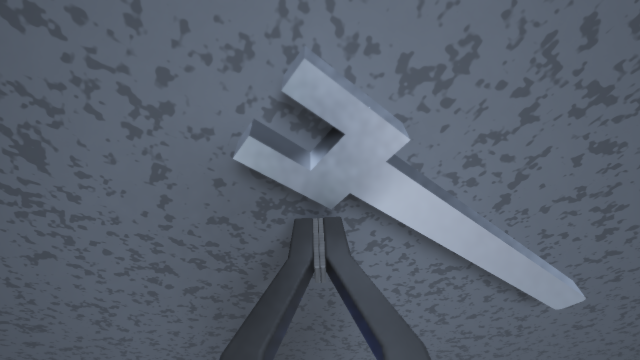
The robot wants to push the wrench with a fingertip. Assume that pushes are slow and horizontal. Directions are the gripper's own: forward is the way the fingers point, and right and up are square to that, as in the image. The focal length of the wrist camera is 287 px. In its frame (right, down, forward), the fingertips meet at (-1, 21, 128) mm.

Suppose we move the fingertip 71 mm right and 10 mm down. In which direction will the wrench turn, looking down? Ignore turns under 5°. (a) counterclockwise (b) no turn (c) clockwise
b

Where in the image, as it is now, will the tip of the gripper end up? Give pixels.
(468, 233)

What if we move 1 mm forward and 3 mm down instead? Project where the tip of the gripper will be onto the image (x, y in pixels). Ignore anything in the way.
(318, 228)

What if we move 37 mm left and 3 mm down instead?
(237, 234)

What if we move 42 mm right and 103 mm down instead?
(383, 320)
